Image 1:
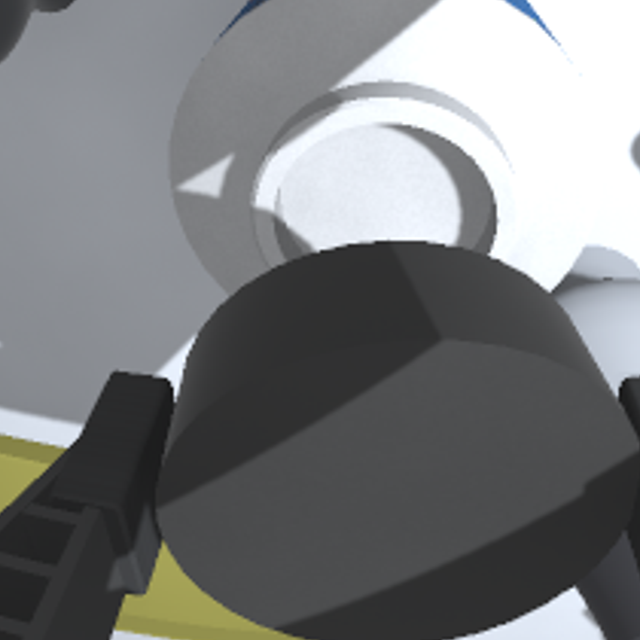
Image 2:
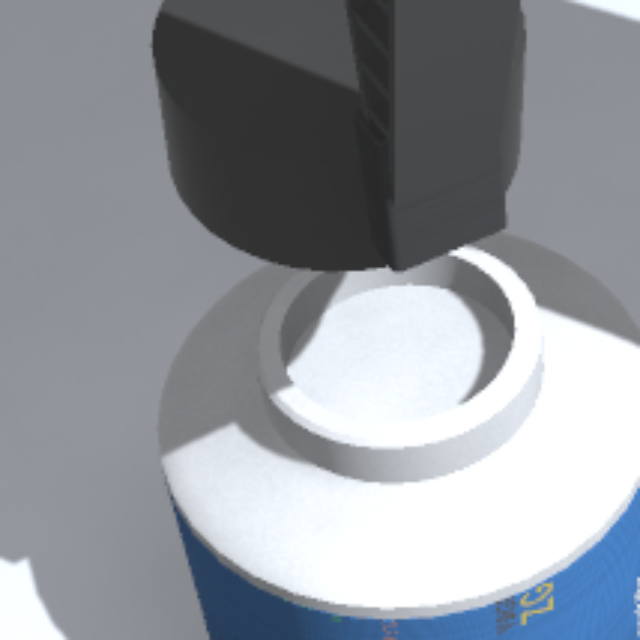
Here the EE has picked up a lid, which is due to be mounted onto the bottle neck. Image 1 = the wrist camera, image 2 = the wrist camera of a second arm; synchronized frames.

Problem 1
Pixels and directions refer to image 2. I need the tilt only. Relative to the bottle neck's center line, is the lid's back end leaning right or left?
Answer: Right
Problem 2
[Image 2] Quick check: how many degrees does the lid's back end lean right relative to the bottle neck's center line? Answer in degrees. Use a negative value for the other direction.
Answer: 4
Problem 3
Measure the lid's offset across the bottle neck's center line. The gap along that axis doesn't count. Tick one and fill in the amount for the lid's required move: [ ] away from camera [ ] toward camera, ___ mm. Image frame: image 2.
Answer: Away from camera, 2.3 mm
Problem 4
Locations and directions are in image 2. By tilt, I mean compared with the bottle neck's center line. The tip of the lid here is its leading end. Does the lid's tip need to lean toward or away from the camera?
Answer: It needs to lean toward the camera.
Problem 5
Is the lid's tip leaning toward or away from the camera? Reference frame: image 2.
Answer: It's leaning away from the camera.
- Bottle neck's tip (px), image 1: (385, 223)
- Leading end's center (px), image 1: (387, 408)
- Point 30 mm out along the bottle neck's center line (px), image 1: (382, 317)
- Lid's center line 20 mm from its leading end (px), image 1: (403, 510)
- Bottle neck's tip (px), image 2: (396, 330)
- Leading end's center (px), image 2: (344, 139)
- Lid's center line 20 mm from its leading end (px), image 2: (339, 41)
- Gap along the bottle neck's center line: 45.5 mm
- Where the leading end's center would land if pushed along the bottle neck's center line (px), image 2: (373, 344)
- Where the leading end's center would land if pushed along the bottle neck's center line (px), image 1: (389, 245)
